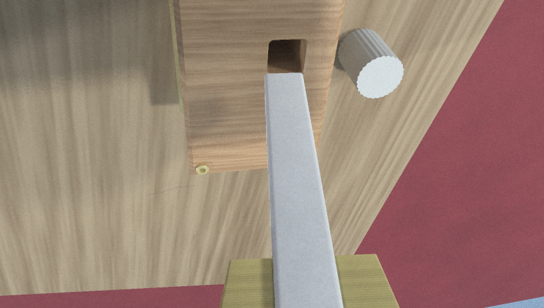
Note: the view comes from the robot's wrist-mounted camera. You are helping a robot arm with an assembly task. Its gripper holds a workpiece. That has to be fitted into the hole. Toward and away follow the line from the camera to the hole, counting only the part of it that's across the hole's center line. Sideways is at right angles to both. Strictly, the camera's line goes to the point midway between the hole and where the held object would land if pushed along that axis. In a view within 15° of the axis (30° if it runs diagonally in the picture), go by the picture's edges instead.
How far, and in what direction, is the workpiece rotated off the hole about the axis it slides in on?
4 degrees counterclockwise
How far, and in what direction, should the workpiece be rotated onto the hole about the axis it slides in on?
4 degrees clockwise
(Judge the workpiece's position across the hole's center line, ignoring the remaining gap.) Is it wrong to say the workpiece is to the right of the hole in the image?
Yes
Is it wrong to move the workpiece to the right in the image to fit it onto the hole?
No
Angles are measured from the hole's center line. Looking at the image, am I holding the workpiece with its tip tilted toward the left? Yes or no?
No
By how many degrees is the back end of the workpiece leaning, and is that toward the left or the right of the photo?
9°, toward the left.
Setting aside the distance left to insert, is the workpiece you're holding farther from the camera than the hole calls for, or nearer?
Farther
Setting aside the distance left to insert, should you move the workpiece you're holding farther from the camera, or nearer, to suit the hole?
Nearer
